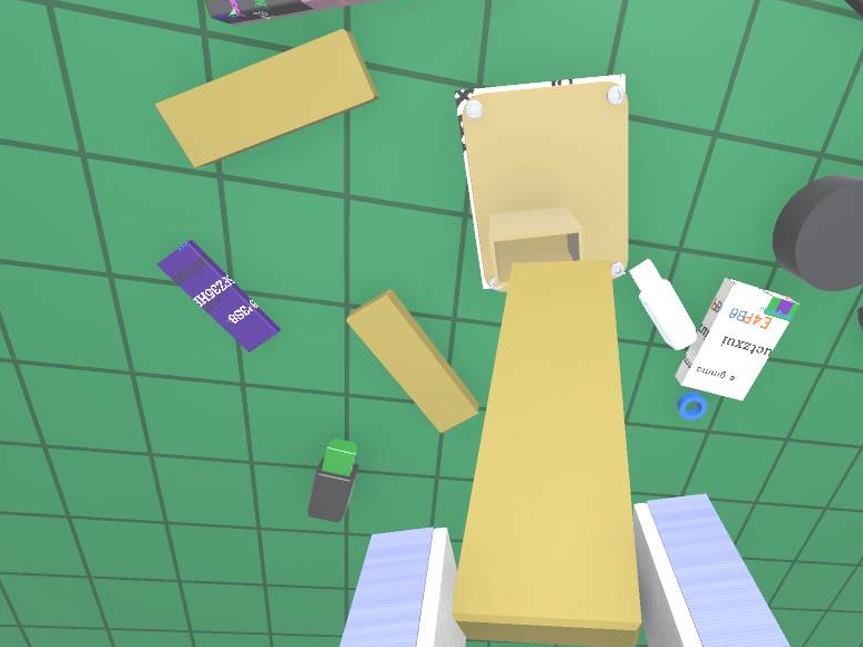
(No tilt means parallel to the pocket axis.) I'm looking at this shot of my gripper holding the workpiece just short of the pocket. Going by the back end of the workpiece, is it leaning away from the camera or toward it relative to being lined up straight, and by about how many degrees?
Away from the camera, 14°

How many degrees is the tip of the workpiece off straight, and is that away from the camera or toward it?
14°, toward the camera

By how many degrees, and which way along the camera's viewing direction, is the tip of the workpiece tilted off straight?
14° toward the camera

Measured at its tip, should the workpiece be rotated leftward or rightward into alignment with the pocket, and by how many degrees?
Leftward, 13°

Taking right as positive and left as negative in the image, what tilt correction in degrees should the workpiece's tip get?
-13°

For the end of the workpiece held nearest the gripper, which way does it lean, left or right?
left

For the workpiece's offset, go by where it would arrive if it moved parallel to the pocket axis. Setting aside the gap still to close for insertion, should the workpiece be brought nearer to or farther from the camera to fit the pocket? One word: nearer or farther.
farther

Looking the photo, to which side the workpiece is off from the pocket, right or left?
Right

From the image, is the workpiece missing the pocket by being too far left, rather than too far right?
No

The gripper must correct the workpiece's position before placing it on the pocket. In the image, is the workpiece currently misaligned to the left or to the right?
To the right
